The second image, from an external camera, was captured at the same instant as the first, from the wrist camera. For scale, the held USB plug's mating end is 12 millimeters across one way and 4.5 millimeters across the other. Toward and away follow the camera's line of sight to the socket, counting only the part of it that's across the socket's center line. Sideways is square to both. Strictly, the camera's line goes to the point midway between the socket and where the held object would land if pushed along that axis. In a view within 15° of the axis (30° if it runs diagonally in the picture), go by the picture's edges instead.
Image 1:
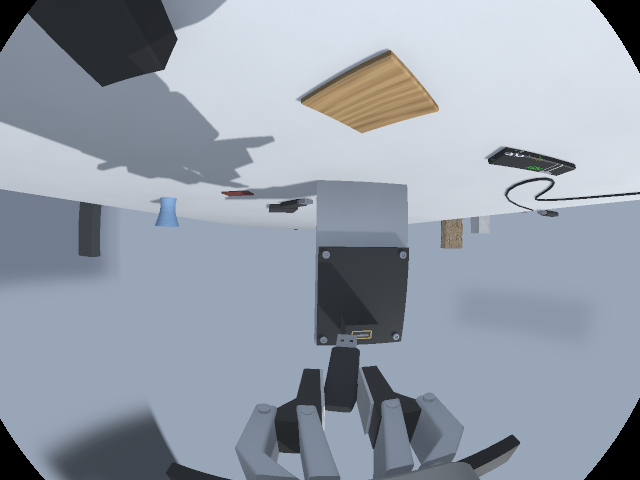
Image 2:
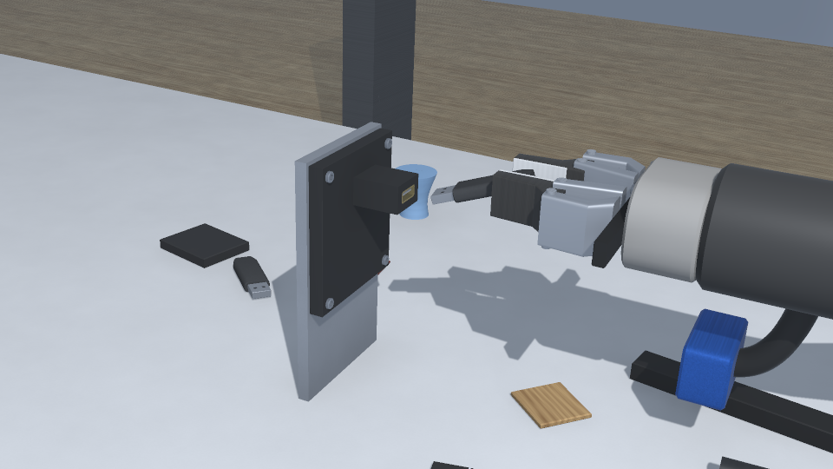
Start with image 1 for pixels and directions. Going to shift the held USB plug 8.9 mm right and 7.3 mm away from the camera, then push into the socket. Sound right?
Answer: No. Swing the held USB plug's tail end 17° right and 14° toward the camera, pivoting on its tip. Then make that move, and push it straight in.
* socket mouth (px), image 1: [361, 334]
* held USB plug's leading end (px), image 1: [347, 336]
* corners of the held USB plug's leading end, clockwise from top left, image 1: [337, 333], [357, 335], [356, 340], [337, 338]
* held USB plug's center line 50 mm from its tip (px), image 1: [338, 407]
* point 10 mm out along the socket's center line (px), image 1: [364, 341]
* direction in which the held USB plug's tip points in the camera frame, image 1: [0.19, -0.32, 0.93]
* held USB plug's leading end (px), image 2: [434, 196]
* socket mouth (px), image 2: [408, 194]
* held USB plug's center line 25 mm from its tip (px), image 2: [481, 187]
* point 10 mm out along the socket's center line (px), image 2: [426, 197]
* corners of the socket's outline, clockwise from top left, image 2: [402, 193], [413, 185], [413, 194], [402, 202]
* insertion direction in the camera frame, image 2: [-0.89, -0.21, 0.39]
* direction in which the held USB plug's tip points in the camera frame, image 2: [-0.92, 0.16, 0.34]
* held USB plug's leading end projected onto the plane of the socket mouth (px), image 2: [417, 193]
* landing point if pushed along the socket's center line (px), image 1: [345, 331]
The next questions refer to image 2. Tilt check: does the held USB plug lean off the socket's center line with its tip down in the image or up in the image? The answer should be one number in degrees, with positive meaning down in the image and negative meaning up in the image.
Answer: +22
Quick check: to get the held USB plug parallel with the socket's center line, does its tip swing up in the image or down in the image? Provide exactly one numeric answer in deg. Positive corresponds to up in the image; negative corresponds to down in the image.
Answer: +22
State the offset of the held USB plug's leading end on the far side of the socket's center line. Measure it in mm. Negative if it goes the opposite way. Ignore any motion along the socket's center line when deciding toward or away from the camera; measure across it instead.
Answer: +11.5
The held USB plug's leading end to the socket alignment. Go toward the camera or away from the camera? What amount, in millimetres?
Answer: toward, 11.5 mm
